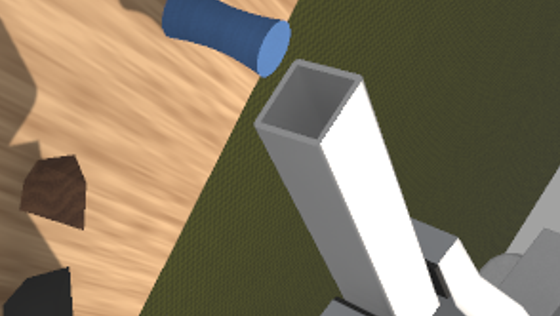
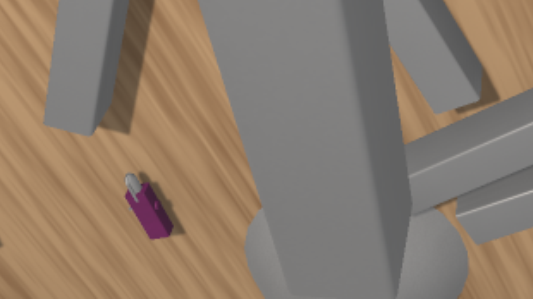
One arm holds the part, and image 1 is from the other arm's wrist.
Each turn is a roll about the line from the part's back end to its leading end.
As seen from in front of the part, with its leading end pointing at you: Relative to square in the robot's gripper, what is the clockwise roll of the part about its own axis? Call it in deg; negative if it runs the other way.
-5

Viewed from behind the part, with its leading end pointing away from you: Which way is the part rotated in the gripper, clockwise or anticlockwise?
clockwise

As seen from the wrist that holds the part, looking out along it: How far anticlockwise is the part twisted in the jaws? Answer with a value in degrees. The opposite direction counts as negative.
-5
